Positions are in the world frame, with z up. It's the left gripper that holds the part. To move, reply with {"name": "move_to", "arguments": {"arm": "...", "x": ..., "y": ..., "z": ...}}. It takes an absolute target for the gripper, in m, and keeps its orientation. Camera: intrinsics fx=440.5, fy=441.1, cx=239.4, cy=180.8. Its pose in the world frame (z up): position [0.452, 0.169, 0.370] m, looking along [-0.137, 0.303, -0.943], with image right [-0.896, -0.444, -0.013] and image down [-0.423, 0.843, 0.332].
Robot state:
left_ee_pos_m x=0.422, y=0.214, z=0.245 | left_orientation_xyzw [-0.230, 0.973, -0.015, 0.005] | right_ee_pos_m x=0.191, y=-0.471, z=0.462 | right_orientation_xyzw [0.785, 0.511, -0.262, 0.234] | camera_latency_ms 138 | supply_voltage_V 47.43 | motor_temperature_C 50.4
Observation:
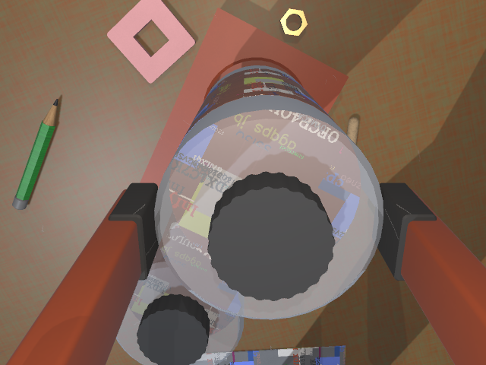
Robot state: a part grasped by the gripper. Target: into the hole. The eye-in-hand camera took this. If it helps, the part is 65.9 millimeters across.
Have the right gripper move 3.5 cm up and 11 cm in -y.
{"name": "move_to", "arguments": {"arm": "right", "x": 0.191, "y": -0.581, "z": 0.497}}
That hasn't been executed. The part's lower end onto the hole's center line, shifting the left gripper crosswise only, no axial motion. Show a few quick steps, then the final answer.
Now at x=0.422, y=0.214, z=0.245
Move by x=-0.001, y=0.001, z=0.000
x: 0.422 - 0.001 = 0.421
y: 0.214 + 0.001 = 0.215
z: 0.245 + 0.000 = 0.245
Answer: {"name": "move_to", "arguments": {"arm": "left", "x": 0.421, "y": 0.215, "z": 0.245}}
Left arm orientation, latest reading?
[-0.230, 0.973, -0.015, 0.005]
